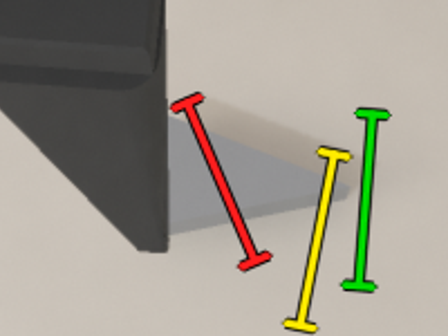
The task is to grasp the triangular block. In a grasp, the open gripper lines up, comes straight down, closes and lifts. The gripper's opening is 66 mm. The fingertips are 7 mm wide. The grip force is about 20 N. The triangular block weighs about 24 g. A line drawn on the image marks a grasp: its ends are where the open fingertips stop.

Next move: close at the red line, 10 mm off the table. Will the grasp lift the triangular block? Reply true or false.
false
